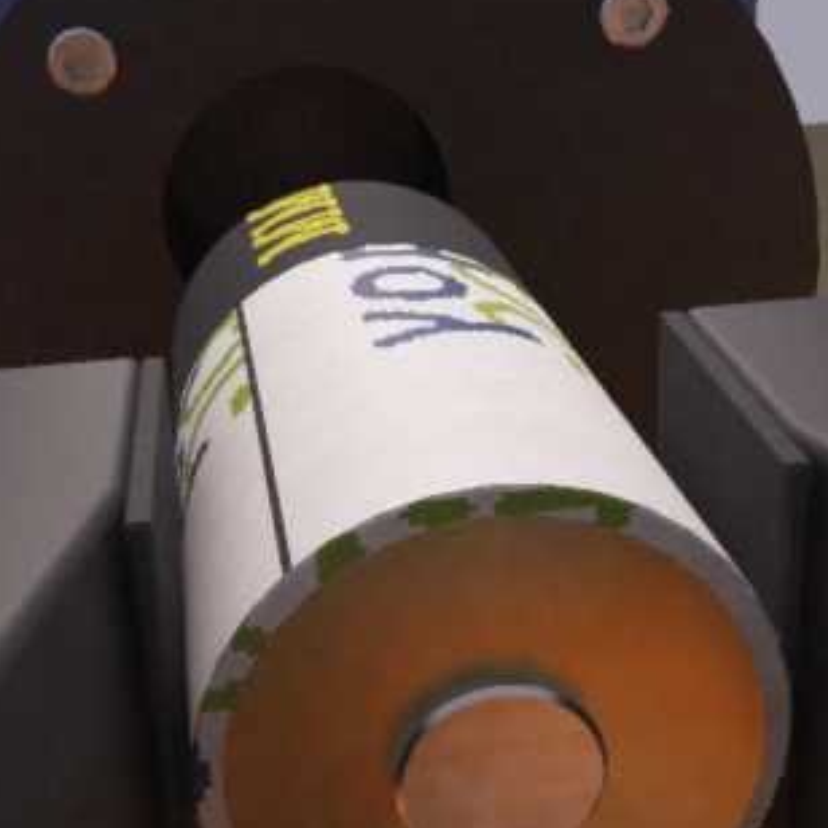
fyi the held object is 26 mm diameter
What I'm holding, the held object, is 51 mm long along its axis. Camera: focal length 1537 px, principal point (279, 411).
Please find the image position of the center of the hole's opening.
(307, 209)
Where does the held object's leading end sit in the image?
(350, 355)
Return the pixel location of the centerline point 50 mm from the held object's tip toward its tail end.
(496, 763)
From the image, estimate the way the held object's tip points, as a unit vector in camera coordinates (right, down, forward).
[-0.08, -0.38, 0.92]
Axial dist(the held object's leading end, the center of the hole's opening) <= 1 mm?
no
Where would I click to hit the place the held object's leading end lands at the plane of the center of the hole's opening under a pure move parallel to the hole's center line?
(316, 212)
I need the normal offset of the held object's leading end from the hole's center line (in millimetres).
0.9 mm
